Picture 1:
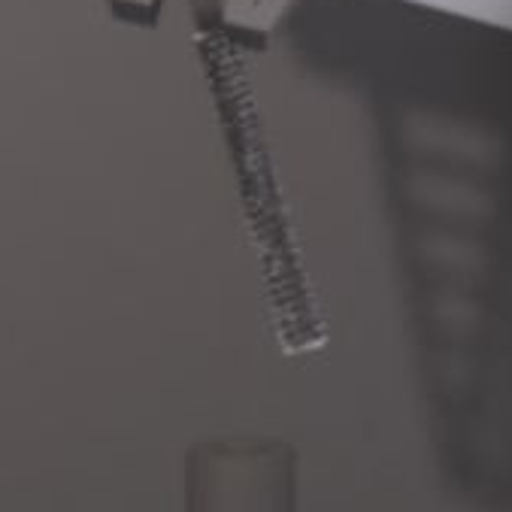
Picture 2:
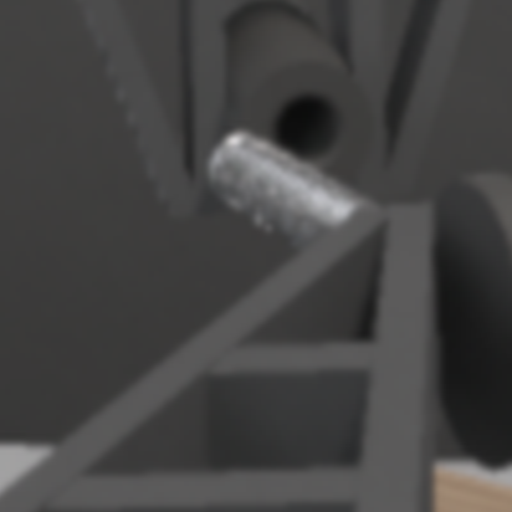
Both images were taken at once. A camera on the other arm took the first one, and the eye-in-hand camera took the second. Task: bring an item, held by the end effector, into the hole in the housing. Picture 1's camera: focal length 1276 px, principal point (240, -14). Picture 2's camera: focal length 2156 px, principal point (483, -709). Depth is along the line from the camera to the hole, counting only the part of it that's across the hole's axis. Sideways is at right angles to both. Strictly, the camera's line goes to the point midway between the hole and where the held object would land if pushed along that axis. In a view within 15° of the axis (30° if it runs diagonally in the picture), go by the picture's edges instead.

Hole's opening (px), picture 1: (240, 446)
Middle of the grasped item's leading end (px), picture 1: (306, 347)
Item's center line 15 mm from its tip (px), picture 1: (254, 171)
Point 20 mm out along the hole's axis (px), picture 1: (240, 198)
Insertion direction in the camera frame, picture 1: [0.00, 0.99, -0.16]
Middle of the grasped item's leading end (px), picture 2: (238, 167)
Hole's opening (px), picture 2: (306, 131)
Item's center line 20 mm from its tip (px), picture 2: (386, 254)
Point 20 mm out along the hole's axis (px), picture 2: (358, 222)
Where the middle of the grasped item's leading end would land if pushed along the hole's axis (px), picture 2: (224, 134)
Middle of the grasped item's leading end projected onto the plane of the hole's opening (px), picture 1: (307, 447)
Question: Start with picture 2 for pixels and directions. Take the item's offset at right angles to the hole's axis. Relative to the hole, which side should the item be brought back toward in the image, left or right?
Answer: Right
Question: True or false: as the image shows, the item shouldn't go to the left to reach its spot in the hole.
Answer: True
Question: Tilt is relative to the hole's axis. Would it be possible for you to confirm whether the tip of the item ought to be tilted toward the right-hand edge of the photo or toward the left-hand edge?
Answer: It ought to be tilted toward the right-hand edge.
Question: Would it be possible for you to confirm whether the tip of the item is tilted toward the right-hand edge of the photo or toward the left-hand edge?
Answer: It is tilted toward the left-hand edge.
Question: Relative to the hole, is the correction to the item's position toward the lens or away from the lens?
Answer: Away from the lens
